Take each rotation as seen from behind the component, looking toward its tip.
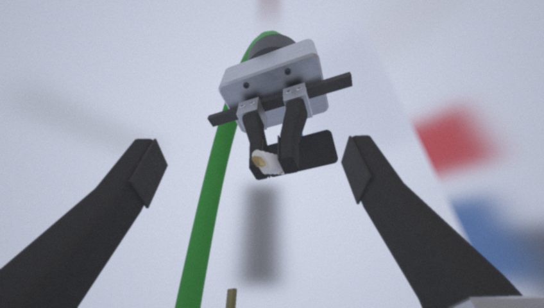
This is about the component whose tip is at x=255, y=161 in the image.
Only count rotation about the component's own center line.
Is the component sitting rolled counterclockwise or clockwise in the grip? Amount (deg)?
25° clockwise

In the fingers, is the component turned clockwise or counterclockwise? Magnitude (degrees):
25° clockwise
